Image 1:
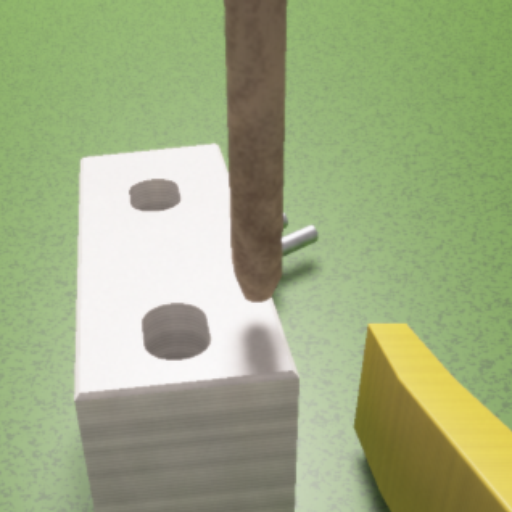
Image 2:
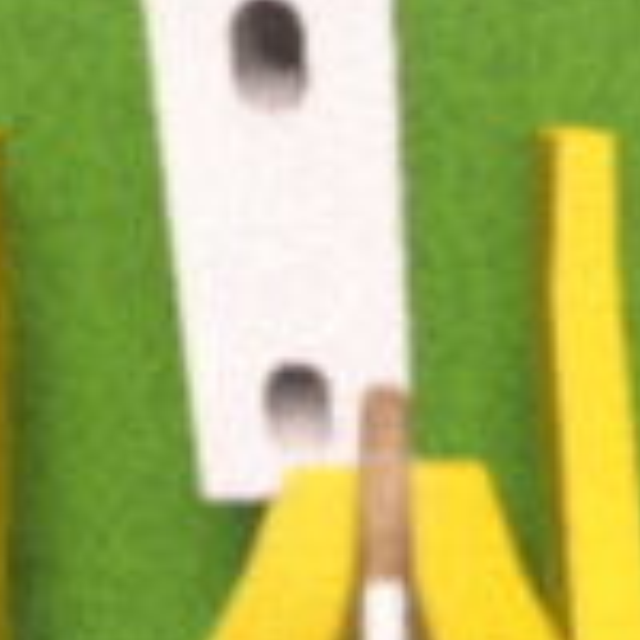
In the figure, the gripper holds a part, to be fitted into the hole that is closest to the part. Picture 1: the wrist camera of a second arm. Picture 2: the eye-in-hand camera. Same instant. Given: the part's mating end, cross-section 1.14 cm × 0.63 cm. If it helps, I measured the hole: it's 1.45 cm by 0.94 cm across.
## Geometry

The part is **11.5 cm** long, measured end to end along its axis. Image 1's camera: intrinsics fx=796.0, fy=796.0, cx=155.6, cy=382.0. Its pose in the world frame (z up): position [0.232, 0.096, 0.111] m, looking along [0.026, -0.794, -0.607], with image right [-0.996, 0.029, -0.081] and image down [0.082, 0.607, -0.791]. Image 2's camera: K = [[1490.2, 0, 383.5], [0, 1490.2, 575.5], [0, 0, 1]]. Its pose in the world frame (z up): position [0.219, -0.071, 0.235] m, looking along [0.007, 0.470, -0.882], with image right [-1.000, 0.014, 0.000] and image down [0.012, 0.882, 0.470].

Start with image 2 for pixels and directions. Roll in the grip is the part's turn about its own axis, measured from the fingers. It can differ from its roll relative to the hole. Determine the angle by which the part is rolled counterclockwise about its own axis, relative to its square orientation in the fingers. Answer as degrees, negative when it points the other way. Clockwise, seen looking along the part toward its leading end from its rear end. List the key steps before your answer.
Across its leading end, its midline runs from (369,411) to (398,411)
Square in the fingers, that would run from (369,411) to (398,411)
So it's rolled about 0°
Answer: 0
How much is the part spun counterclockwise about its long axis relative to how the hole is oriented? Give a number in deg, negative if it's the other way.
-3
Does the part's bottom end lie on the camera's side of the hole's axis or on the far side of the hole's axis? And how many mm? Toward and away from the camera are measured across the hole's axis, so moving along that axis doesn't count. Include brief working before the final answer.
Image 2: leading end at (384,411), hole at (298,412)
Image 1: leading end at (256,289), hole at (175,330)
Let g be the gap along the axis, d the offset away from image 2's camera, and s the offset to the right in image 2
s ≈ 11.2 mm
In image 2 it looks -1.7 mm out along the axis: 0.37 g + 0.92 d - 0.07 s = -1.7
In image 1 it looks 4.7 mm out along the axis: 0.83 g - 0.55 d - 0.05 s = 4.7
Solving: g = 4.5 mm, d = -2.8 mm
Answer: camera's side, 2.8 mm
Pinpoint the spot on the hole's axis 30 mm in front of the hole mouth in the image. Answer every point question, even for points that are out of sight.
(285,508)
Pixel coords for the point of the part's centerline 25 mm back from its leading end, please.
(384,491)
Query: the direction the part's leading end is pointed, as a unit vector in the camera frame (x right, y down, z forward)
[0.00, -0.47, 0.88]
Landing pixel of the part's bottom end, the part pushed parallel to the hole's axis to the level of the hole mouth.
(384,398)
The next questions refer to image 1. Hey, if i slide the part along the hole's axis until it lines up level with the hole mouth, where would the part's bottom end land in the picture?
(256,316)
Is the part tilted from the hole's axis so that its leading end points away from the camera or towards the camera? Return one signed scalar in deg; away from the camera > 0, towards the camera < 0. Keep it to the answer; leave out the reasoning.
0
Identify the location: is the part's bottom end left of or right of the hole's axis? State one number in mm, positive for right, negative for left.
11.3
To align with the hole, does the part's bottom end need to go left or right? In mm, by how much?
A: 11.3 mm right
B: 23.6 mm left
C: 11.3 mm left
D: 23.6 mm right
C
